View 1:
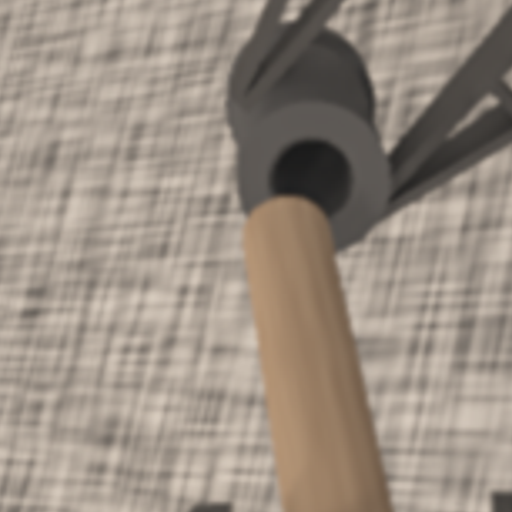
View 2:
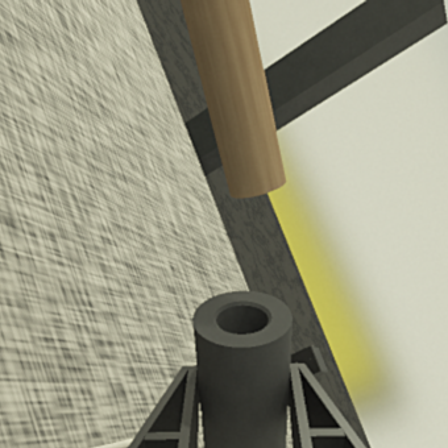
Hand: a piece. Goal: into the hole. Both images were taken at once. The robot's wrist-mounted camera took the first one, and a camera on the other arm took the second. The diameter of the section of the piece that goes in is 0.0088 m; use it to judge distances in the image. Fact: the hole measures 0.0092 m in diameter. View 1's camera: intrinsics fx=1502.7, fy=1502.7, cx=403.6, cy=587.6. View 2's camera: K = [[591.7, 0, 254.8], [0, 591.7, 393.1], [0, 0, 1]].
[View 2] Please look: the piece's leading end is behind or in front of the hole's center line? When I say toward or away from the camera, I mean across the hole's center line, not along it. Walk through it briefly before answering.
View 2: tip at (258, 187), hole at (242, 317)
View 1: tip at (286, 237), hole at (313, 181)
Let g be the gap along the axis, d the offset away from view 2's camera, and s the offset to the right in view 2
s ≈ 2.7 mm
In view 2 it looks 19.5 mm out along the axis: 0.83 g + 0.56 d - 0.01 s = 19.5
In view 1 it looks -3.5 mm across the axis (right is positive): -0.78 d - 0.62 s = -3.5
Solving: g = 21.9 mm, d = 2.3 mm
So: Behind
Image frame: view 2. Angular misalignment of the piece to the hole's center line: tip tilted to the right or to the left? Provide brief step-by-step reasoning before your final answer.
Tip at (258, 187)
20 mm back along its center line: (223, 38)
If it were straight, that would be at (258, 36)
The difference has a component of 34.5 px to the left
At about 7.58 px/mm, that's 34.5 / 7.58 = 4.6 mm
Its back end leans asin(4.6 / 20) = 13° that way, so its tip points to the right
So: Right
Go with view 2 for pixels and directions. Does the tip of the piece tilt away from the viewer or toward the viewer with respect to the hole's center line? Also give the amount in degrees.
9 degrees toward
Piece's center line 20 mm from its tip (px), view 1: (308, 356)
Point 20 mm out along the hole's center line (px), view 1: (322, 232)
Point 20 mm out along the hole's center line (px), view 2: (240, 206)
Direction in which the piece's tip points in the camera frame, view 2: [0.23, 0.82, 0.53]
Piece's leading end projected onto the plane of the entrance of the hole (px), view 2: (258, 309)
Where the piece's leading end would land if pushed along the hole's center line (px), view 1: (281, 180)
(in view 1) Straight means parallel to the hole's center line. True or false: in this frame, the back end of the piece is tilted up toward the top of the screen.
False
